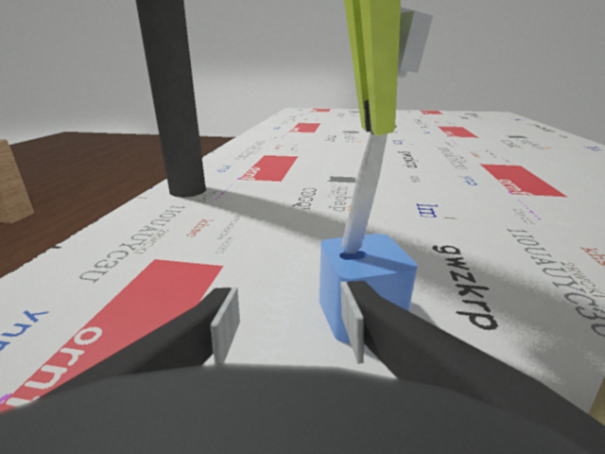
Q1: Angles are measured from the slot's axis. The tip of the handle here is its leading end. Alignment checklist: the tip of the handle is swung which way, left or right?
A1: left

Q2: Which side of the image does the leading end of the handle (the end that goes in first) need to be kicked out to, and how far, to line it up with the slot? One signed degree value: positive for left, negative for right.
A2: -8°

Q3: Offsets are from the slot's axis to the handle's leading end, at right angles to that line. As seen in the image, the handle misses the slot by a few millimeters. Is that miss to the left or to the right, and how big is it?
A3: To the left, 1.9 mm

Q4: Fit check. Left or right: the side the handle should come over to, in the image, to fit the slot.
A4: Right

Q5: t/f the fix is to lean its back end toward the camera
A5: true

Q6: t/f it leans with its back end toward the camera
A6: false
